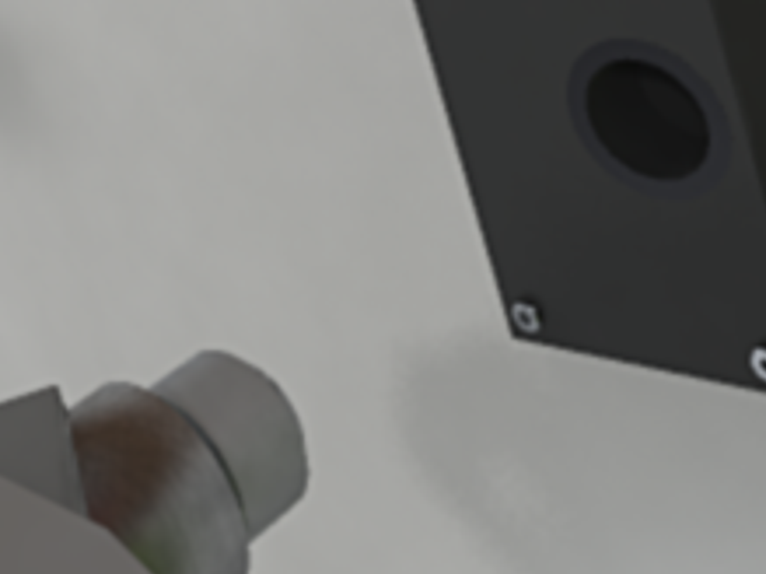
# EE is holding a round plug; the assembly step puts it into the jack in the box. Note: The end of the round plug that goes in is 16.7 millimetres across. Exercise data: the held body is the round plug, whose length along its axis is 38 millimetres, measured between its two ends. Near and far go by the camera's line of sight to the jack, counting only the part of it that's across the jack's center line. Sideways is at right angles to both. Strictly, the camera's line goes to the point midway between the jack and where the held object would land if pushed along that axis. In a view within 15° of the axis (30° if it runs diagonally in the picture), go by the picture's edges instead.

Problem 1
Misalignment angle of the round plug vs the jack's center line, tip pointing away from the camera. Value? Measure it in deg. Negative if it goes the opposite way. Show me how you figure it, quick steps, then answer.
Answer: Tip at (259, 415)
20 mm back along its center line: (117, 526)
If it were straight, that would be at (113, 528)
The difference has a component of 4.4 px nearer to the camera
At about 4.61 px/mm, that's 4.4 / 4.61 = 1.0 mm
Its tail end leans asin(1.0 / 20) = 3° that way, so its tip points further from the camera
Final answer: 3
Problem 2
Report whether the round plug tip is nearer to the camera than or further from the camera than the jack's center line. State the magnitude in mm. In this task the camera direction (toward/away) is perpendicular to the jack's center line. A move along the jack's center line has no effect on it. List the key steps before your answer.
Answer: Tip at (259, 415), jack at (645, 119)
Gap along the axis ≈ 75.4 mm
Pushed straight in, it lands at (641, 122)
Its miss has a component of 4.5 px further from the camera
Scale that way ≈ 5.82 px/mm
Offset = 4.5 / 5.82 = 0.8 mm
Final answer: 0.8 mm further
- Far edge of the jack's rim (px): (606, 149)
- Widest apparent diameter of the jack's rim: 142 px
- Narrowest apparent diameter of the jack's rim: 101 px
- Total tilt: 3 degrees
